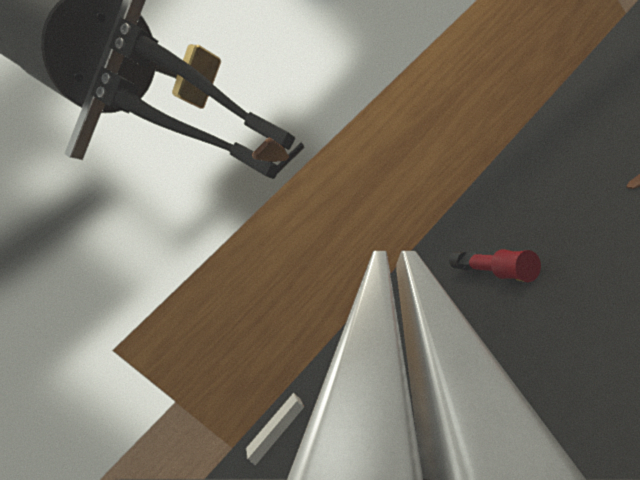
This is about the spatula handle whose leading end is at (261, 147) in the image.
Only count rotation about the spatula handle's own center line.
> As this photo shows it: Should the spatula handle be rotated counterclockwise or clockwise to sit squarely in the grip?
Counterclockwise
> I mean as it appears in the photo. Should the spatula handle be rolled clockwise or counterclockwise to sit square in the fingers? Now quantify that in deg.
Counterclockwise, 18°
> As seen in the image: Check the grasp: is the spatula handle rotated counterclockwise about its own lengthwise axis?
No
